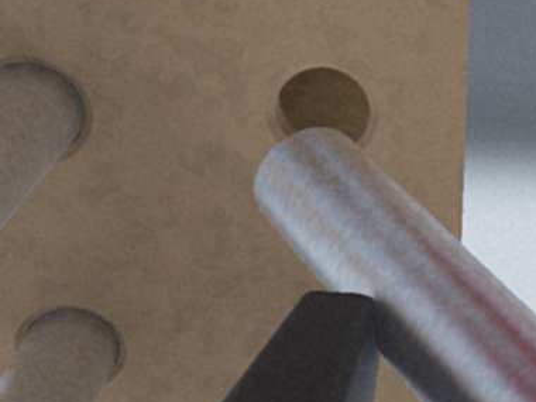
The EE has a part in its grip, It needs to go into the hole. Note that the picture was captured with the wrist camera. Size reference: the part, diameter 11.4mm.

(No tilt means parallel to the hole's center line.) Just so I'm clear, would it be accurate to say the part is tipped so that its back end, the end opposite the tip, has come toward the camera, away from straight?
No
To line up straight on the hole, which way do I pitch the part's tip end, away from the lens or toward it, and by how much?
Away from the lens, 3°
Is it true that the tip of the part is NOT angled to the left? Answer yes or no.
no
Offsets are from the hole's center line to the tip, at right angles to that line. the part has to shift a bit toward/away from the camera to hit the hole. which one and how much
away, 2.7 mm
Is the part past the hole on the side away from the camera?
No
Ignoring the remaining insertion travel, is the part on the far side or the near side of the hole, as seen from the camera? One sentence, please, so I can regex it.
It is on the near side.
